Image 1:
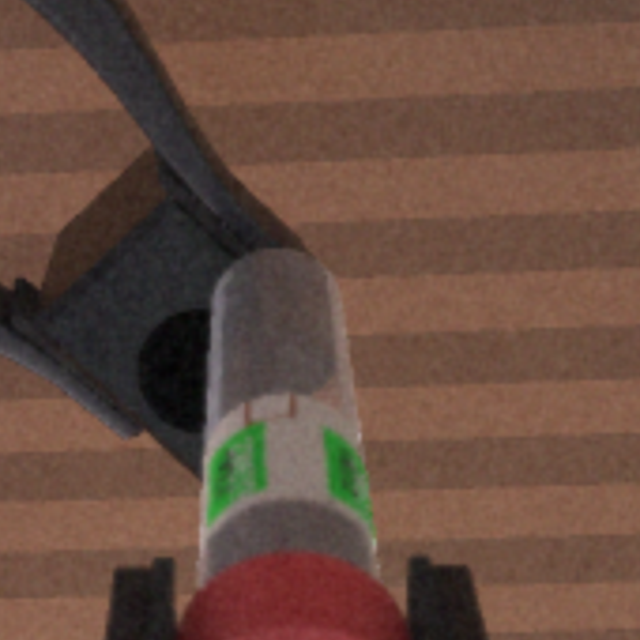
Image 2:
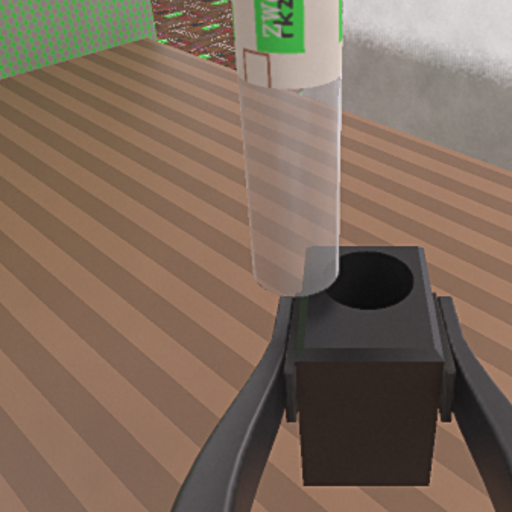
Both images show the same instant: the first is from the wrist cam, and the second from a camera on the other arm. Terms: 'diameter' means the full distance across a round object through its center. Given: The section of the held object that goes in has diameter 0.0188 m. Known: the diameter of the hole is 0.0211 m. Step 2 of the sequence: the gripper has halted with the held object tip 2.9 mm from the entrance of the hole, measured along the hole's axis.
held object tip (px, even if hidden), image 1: (277, 305)
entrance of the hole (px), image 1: (206, 372)
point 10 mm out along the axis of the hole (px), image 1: (205, 402)
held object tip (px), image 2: (296, 272)
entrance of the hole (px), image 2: (367, 278)
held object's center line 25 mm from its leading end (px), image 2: (293, 173)
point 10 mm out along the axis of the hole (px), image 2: (368, 242)
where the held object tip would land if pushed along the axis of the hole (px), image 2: (296, 283)
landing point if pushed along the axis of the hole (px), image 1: (276, 297)
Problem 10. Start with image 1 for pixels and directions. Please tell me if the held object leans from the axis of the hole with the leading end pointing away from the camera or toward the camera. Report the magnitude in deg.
1 deg toward
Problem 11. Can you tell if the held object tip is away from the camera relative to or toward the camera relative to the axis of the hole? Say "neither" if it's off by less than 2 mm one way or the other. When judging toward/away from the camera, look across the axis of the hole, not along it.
toward
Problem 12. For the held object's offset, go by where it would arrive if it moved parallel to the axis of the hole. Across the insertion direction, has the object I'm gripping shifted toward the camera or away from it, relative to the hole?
It has shifted toward the camera.
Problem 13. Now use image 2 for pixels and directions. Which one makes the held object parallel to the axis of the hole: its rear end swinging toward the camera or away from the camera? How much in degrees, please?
1 deg toward
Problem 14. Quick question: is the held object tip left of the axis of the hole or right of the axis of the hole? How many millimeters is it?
16.0 mm left
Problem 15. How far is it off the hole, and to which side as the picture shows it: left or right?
16.0 mm to the left
